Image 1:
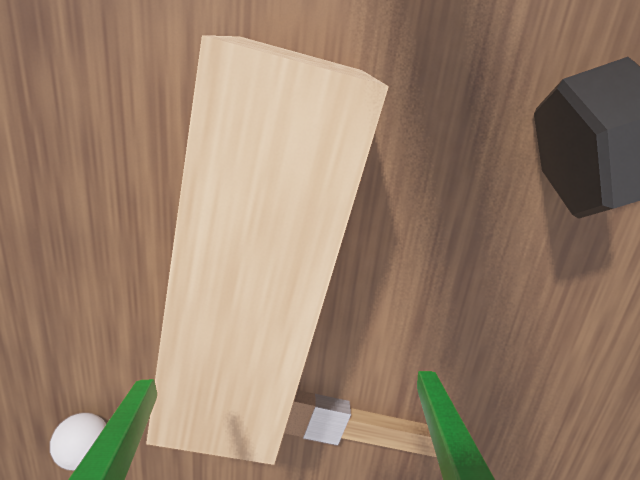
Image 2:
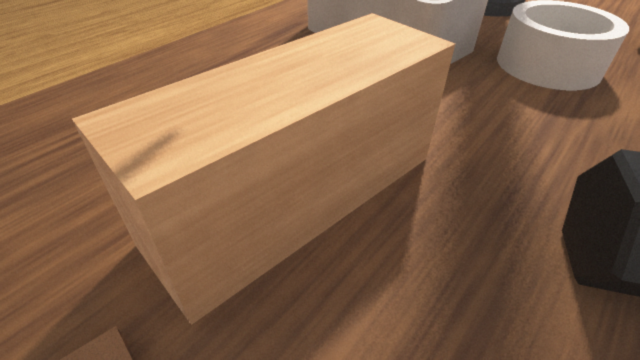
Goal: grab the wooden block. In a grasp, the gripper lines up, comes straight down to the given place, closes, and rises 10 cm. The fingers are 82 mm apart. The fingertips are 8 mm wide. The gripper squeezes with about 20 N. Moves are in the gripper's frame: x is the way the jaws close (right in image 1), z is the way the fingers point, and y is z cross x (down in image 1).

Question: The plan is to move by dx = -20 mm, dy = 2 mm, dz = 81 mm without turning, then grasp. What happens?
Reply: It's held firmly, and lifts cleanly.

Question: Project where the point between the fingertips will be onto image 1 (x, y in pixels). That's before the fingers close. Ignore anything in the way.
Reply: [252, 268]
